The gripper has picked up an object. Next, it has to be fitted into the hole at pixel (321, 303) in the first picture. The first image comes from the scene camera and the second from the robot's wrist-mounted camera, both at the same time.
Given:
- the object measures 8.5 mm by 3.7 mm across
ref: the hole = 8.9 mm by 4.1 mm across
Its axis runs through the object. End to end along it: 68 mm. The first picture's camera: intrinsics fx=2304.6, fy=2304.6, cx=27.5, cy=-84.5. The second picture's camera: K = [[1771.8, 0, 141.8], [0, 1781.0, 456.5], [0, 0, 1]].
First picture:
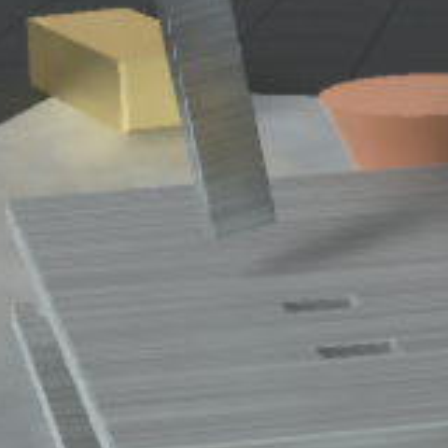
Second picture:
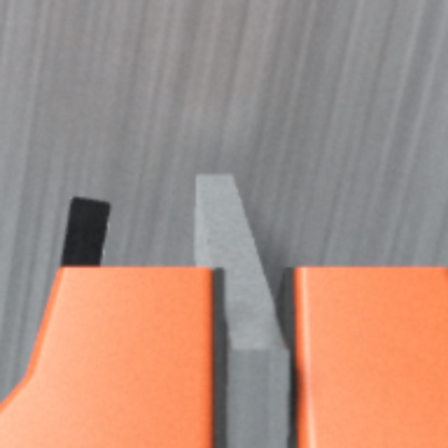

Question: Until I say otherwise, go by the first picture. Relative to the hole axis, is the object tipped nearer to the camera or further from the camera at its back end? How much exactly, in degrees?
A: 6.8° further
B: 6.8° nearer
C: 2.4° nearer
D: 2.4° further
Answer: C
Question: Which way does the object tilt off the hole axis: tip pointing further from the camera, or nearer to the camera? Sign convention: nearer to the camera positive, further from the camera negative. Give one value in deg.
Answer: -2.4
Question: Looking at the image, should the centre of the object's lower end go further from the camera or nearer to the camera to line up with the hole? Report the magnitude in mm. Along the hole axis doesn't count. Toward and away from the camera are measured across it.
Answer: nearer, 10.3 mm
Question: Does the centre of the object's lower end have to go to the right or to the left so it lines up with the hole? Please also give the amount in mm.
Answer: right, 9.3 mm
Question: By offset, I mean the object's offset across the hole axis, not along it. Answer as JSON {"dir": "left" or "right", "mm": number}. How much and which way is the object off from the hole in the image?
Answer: {"dir": "left", "mm": 9.3}
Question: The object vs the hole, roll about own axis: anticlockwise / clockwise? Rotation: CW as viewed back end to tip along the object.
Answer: anticlockwise
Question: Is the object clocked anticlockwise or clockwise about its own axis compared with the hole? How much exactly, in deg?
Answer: anticlockwise, 9.9°
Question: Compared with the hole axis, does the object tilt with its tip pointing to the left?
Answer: no
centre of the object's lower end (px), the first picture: (240, 228)
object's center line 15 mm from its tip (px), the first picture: (216, 112)
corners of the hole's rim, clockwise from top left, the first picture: (281, 302), (353, 295), (362, 305), (288, 311)
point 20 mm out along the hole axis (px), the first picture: (314, 139)
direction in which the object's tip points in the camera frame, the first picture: [0.21, 0.97, 0.14]
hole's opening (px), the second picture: (84, 241)
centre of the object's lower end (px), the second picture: (214, 218)
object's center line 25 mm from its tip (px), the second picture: (225, 271)
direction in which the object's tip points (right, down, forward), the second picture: [0.00, -0.30, 0.95]
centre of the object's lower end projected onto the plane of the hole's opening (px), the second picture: (213, 196)
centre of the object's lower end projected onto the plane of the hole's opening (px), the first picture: (243, 281)
